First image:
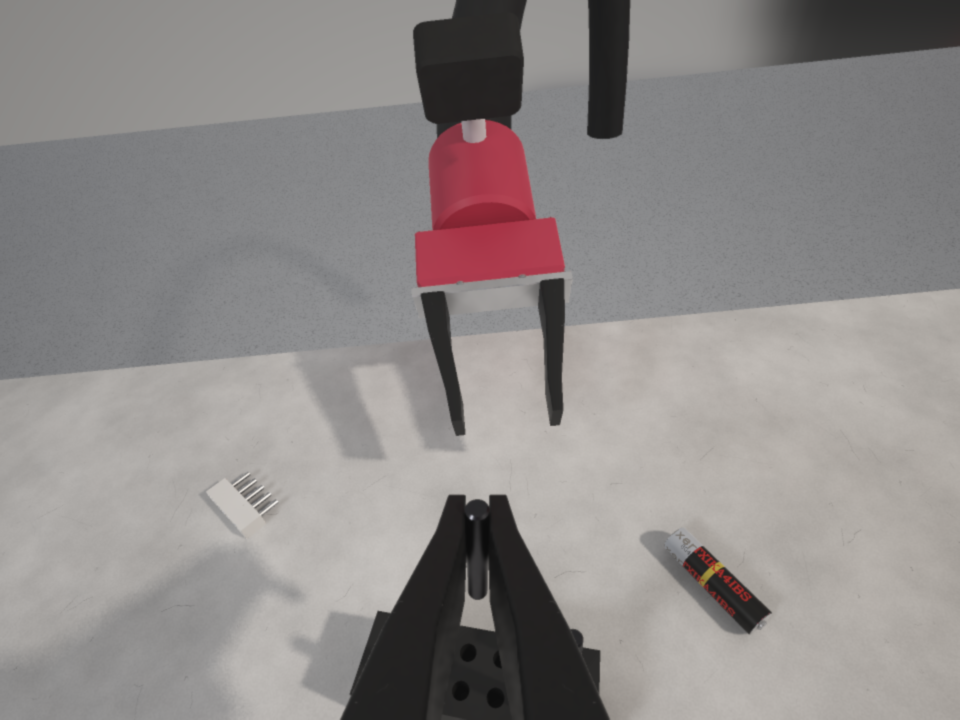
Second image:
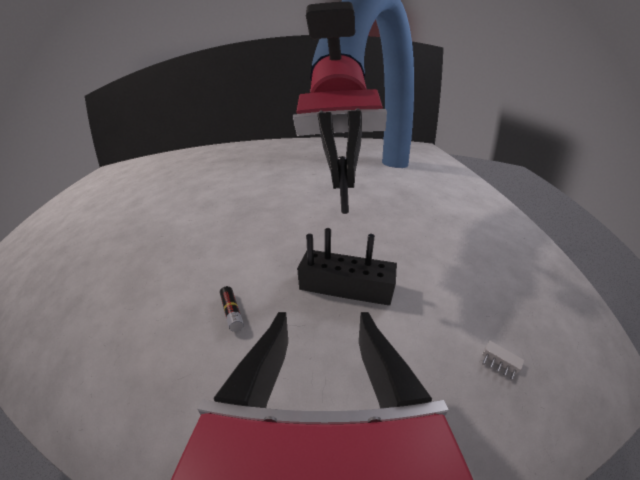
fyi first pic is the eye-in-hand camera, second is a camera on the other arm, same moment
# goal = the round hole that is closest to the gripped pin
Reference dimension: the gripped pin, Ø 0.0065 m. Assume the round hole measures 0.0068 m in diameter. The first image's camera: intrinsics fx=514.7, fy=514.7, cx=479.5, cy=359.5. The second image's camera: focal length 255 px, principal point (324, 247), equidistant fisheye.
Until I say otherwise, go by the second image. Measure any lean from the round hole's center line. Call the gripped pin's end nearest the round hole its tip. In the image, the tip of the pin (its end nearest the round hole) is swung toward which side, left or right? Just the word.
right

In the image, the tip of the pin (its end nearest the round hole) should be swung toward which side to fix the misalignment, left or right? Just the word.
left

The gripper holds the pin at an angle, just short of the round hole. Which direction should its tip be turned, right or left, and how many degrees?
Left, 5 degrees

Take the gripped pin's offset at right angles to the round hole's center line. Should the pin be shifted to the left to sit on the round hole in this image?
Yes

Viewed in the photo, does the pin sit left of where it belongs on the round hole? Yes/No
No

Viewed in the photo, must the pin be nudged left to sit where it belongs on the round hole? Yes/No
Yes
